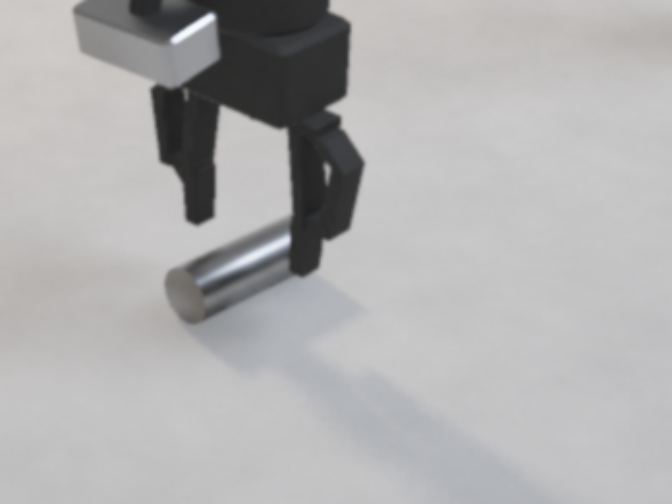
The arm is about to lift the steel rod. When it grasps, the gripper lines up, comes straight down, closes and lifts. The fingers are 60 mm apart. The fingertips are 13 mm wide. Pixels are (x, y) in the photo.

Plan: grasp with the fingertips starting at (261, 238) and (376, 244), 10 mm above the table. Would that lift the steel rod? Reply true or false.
false
